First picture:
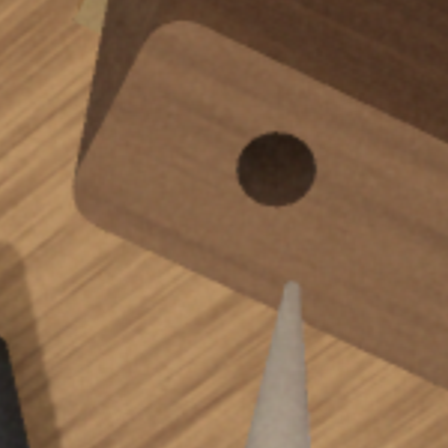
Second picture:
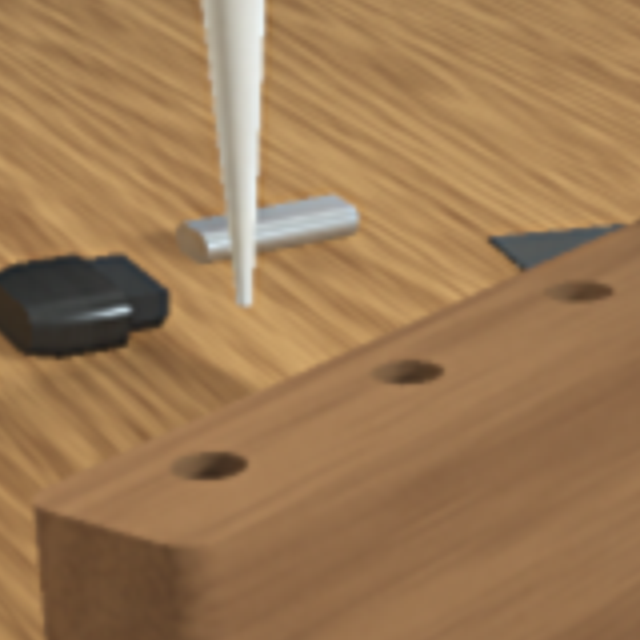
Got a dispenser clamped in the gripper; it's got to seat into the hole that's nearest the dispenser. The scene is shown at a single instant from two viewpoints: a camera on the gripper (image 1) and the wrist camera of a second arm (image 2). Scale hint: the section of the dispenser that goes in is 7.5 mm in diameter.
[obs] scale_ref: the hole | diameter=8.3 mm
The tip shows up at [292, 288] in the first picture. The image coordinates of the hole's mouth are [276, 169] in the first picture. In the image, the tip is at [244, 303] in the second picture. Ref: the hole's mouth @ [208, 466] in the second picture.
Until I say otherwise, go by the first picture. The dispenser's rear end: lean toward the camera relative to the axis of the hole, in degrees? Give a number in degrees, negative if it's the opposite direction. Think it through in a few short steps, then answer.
If it were straight, the dispenser would be seen about 26° from end-on
It's seen about 29° from end-on
Its rear end leans 29 - 26 = 3° away from the camera, so its tip points toward the camera
Answer: -3
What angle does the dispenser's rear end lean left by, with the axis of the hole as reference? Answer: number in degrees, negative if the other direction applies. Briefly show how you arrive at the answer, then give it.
Tip at [292, 288]
20 mm back along its center line: [282, 404]
If it were straight, that would be at [301, 395]
The difference has a component of 20.0 px left
At about 11.76 px/mm, that's 20.0 / 11.76 = 1.7 mm
Its rear end leans asin(1.7 / 20) = 5° that way, so its tip points right
Answer: 5
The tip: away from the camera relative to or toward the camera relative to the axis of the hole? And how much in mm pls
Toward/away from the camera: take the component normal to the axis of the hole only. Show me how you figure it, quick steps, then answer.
The first picture: tip at [292, 288], hole at [276, 169]
The second picture: tip at [244, 303], hole at [208, 466]
Let g be the gap along the axis, d the offset away from the first picture's camera, and s the offset to the right in the first picture
s ≈ 0.6 mm
In the first picture it looks 11.2 mm out along the axis: 0.39 g + 0.92 d = 11.2
In the second picture it looks 16.5 mm out along the axis: 0.93 g - 0.07 d + 0.35 s = 16.5
Solving: g = 17.9 mm, d = 4.6 mm
Answer: 4.6 mm away
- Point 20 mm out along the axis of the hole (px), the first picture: [282, 253]
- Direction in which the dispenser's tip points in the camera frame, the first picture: [0.07, -0.25, 0.96]
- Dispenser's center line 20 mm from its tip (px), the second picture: [237, 118]
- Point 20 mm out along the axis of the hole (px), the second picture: [196, 285]
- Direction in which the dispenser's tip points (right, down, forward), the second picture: [0.07, 0.90, 0.44]
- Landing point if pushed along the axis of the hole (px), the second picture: [253, 464]
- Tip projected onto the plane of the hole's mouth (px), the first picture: [285, 211]
